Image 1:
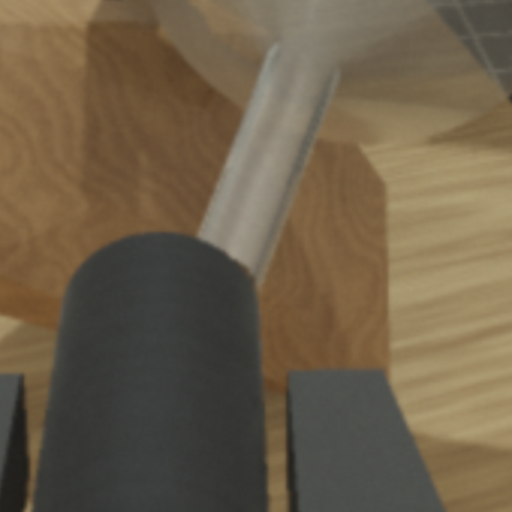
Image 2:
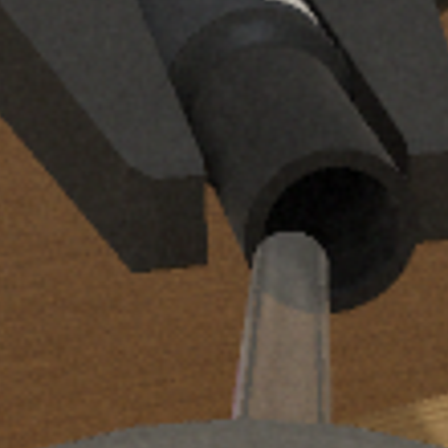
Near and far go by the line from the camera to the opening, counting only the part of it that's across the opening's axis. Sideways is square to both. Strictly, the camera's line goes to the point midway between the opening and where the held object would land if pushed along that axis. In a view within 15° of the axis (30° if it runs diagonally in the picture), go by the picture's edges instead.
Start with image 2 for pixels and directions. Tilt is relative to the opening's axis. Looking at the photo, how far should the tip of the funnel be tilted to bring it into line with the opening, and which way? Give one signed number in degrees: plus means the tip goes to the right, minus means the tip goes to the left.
-13°
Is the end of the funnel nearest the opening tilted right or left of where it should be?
right
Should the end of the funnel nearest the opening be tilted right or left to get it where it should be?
left
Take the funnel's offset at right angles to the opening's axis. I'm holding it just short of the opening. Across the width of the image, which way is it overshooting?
To the left.
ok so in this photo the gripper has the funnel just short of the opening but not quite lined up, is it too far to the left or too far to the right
too far to the left
